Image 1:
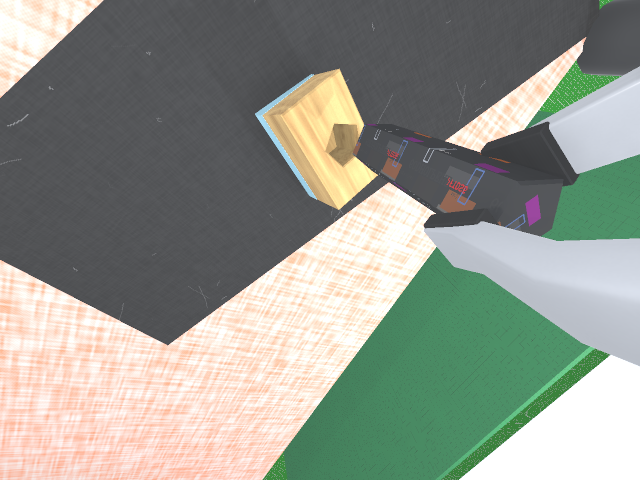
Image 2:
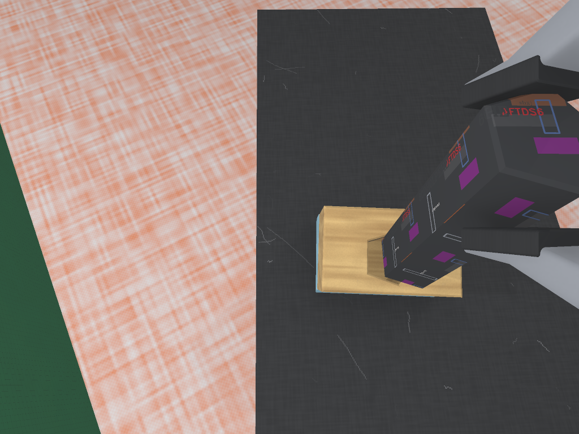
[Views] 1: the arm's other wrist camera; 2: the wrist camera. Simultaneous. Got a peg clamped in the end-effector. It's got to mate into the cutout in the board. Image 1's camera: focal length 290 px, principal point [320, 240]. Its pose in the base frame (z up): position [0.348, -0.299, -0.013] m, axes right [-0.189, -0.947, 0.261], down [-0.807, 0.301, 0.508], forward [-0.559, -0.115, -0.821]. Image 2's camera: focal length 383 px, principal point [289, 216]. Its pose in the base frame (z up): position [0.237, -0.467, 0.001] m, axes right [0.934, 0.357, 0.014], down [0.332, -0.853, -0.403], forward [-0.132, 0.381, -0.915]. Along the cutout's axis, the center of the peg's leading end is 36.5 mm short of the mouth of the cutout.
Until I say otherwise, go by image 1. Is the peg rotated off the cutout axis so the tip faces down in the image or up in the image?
Up
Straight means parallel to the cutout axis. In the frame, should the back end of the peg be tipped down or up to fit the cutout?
up
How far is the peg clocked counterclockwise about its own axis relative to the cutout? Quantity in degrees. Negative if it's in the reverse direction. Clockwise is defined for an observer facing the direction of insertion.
2
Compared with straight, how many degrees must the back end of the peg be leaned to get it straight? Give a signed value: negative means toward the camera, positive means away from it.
+10°
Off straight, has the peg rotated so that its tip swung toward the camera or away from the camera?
Away from the camera
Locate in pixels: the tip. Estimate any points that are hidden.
[374, 145]
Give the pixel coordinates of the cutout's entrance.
[345, 143]
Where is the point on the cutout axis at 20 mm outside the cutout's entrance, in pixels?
[359, 145]
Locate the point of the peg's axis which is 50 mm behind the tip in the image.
[413, 164]
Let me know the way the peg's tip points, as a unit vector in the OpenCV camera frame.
[-0.29, -0.49, 0.82]
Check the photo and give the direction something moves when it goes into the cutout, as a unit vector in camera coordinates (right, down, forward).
[-0.48, -0.34, 0.81]
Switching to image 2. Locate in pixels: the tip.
[408, 259]
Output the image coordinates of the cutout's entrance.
[390, 257]
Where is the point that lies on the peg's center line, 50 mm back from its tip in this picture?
[441, 229]
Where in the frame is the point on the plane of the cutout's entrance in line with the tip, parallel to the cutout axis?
[391, 260]
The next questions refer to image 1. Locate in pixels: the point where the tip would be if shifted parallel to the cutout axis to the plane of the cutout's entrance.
[346, 141]
